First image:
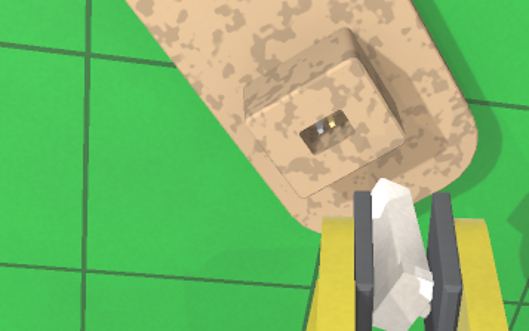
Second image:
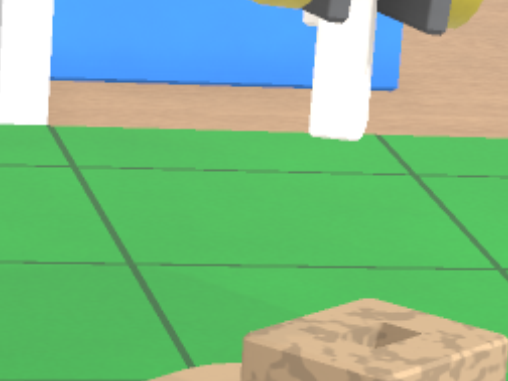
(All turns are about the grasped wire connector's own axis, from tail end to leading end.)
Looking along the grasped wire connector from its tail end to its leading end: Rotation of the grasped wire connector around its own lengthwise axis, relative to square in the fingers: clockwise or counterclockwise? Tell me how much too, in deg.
28 degrees clockwise

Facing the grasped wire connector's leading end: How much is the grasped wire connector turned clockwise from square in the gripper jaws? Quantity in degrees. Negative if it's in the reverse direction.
-28
